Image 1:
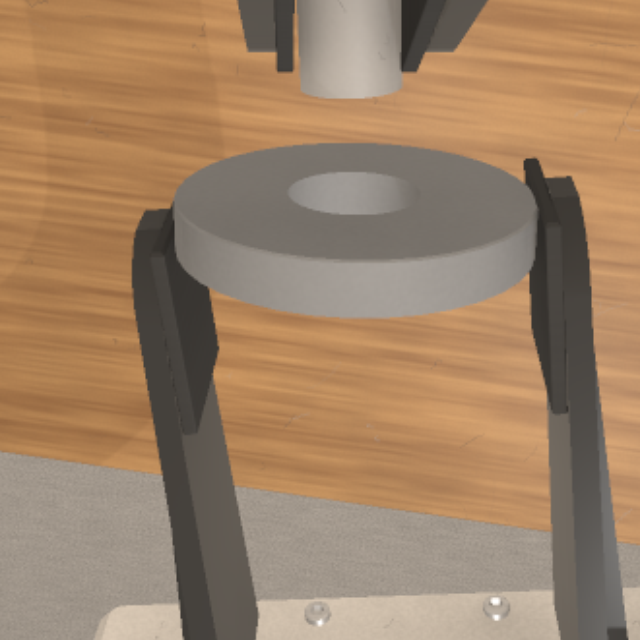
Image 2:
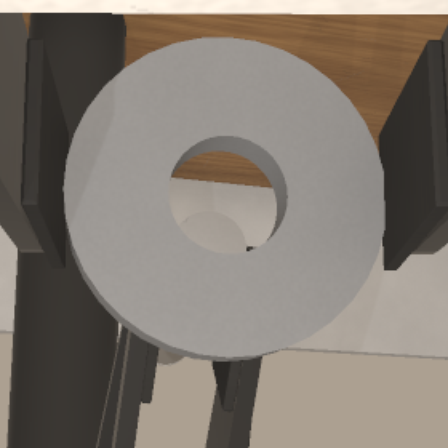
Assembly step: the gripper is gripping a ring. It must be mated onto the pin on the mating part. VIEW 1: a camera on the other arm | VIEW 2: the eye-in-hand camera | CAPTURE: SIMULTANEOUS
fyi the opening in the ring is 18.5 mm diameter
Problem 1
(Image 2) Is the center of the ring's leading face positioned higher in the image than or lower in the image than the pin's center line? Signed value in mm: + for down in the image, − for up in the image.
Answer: -3.2
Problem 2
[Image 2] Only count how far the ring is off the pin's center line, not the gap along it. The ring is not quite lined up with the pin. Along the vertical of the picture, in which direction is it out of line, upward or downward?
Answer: Upward
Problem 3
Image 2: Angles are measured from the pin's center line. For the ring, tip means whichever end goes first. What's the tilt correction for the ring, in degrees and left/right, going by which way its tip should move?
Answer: 3° right
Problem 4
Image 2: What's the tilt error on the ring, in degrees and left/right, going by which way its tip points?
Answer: 3° left
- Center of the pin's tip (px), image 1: [351, 86]
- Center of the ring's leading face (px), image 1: [354, 192]
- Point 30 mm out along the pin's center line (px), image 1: [358, 294]
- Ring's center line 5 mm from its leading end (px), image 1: [353, 225]
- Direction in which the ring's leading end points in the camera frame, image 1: [0.00, -0.96, -0.30]
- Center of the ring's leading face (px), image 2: [220, 206]
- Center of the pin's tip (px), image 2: [209, 248]
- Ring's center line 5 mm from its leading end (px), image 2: [225, 198]
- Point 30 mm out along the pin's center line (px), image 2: [230, 203]
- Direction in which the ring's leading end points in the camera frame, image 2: [-0.11, 0.10, 0.99]
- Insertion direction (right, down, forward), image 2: [-0.07, 0.10, 0.99]
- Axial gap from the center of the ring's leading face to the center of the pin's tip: 15.9 mm
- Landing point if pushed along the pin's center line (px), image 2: [210, 230]
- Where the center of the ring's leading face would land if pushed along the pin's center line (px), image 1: [350, 81]
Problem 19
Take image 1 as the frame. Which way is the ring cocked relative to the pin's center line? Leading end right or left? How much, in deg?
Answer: Right, 3°
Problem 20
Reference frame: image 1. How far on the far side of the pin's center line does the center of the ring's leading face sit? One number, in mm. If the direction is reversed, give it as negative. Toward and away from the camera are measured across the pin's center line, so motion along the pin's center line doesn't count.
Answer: 3.2
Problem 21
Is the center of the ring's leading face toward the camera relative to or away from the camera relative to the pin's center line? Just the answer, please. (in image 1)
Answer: Away
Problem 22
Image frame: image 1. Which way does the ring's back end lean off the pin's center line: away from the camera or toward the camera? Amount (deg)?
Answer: 0°
